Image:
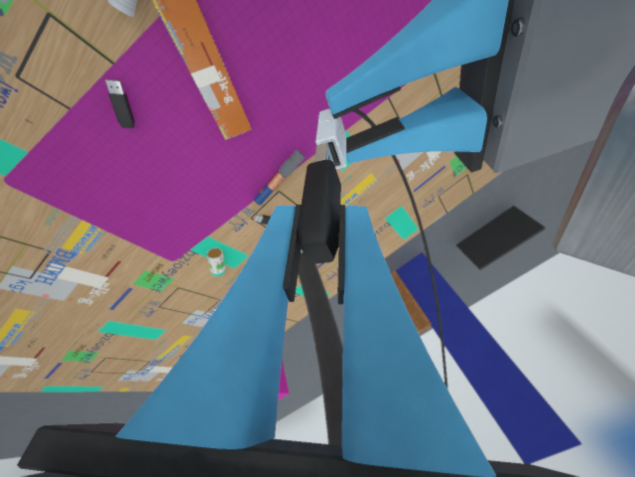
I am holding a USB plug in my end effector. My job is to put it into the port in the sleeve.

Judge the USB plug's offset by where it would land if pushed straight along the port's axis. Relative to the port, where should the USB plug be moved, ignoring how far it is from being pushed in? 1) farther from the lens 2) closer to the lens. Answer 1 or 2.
1
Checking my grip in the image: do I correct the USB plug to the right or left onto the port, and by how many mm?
Right, 2 mm
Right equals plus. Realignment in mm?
2 mm
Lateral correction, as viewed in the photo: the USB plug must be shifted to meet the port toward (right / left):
Right
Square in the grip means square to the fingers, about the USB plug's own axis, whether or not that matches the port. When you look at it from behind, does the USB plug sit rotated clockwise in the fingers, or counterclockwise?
counterclockwise
